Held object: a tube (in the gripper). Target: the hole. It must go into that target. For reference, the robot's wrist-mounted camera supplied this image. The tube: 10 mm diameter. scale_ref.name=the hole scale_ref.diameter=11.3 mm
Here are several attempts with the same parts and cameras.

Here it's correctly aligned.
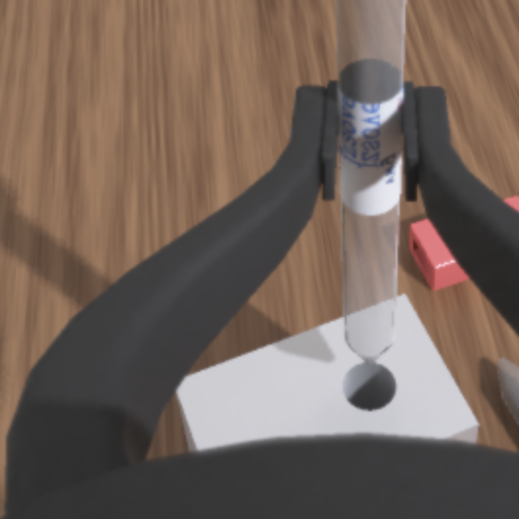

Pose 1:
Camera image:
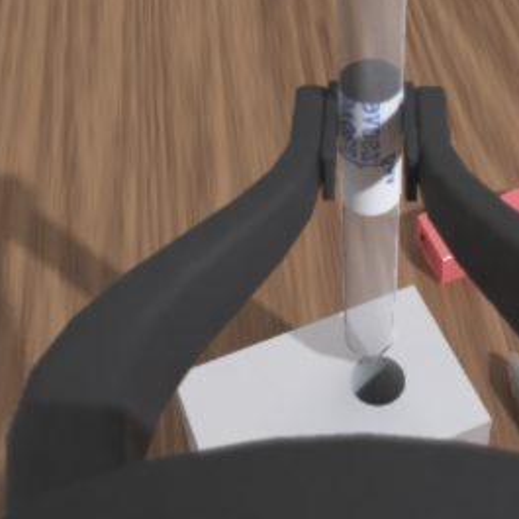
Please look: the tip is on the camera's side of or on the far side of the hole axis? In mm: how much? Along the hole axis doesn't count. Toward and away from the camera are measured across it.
far side, 4.0 mm

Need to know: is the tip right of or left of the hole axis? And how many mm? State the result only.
left, 1.6 mm
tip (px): x=369, y=358
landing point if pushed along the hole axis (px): x=369, y=362
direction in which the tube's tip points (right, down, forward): [0.01, 0.74, 0.68]

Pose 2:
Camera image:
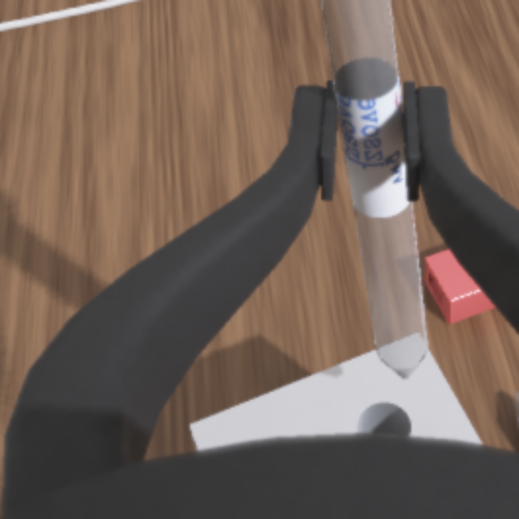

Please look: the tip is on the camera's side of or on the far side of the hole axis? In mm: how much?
far side, 1.6 mm

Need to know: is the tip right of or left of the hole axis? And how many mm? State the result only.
right, 4.5 mm
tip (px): x=405, y=373
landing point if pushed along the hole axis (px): x=405, y=419
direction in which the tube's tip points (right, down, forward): [0.11, 0.77, 0.63]

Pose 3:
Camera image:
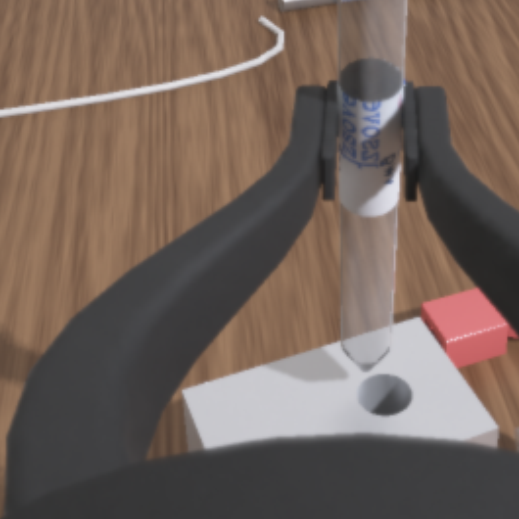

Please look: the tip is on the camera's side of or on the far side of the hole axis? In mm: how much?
far side, 1.6 mm

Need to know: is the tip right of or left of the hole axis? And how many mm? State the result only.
left, 3.8 mm
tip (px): x=365, y=367
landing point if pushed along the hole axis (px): x=365, y=388
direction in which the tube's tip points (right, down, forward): [0.00, 0.75, 0.66]

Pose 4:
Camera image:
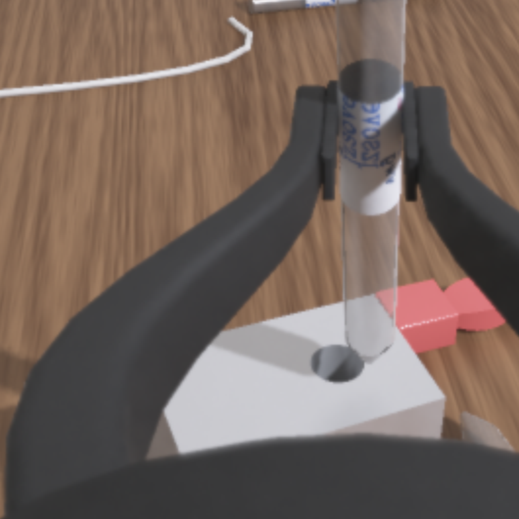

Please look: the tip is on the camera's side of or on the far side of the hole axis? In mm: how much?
camera's side, 5.2 mm

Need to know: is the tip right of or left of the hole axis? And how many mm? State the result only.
right, 6.5 mm
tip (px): x=369, y=358
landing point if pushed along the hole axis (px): x=367, y=383
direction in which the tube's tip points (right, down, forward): [0.01, 0.74, 0.68]

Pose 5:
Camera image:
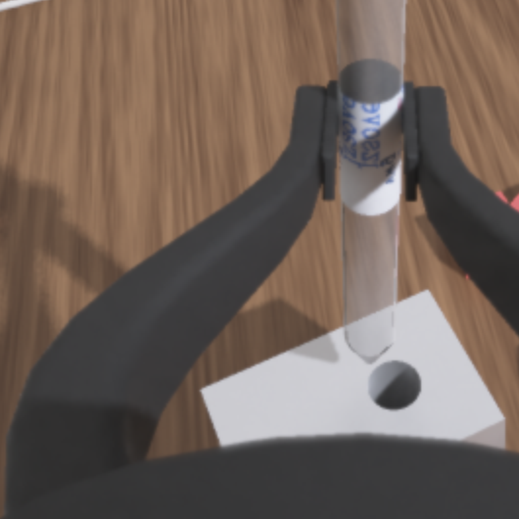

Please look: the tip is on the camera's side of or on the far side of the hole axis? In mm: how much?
far side, 0.8 mm

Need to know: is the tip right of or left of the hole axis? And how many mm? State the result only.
left, 4.2 mm
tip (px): x=369, y=358
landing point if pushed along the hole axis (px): x=373, y=384
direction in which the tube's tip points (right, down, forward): [0.01, 0.74, 0.68]

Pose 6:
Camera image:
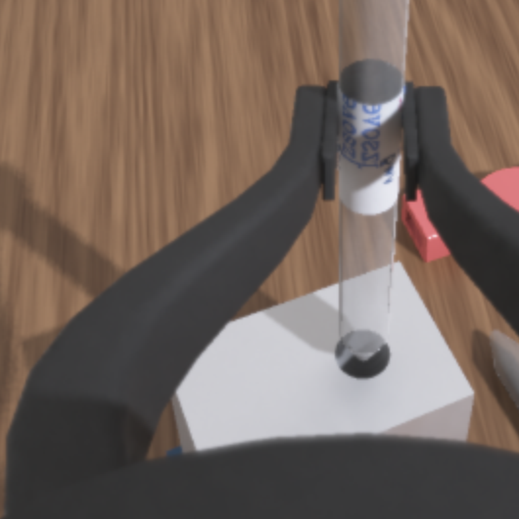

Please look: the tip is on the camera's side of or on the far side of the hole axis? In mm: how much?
camera's side, 0.4 mm

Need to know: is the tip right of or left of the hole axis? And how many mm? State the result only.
right, 0.2 mm
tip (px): x=363, y=355
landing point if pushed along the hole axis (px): x=363, y=355
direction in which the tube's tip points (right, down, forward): [0.00, 0.73, 0.69]

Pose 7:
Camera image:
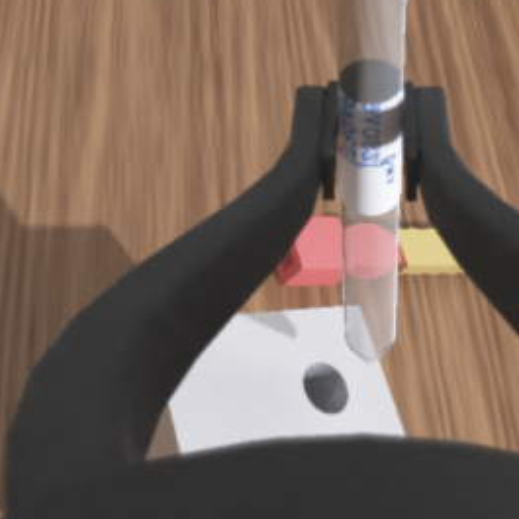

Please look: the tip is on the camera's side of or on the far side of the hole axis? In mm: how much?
far side, 2.7 mm
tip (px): x=369, y=358
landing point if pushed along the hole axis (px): x=335, y=384
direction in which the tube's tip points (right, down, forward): [0.01, 0.74, 0.68]
